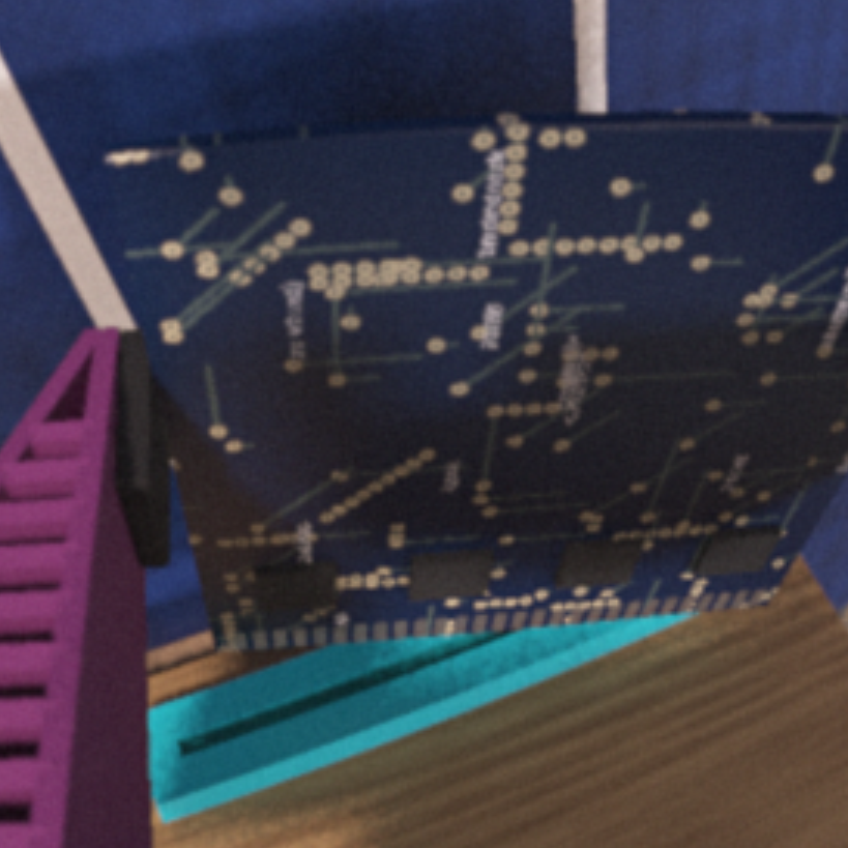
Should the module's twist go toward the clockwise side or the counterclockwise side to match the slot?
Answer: counterclockwise
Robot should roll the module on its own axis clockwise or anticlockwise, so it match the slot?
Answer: anticlockwise
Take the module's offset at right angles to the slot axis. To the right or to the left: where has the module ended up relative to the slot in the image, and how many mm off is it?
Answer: To the right, 6 mm
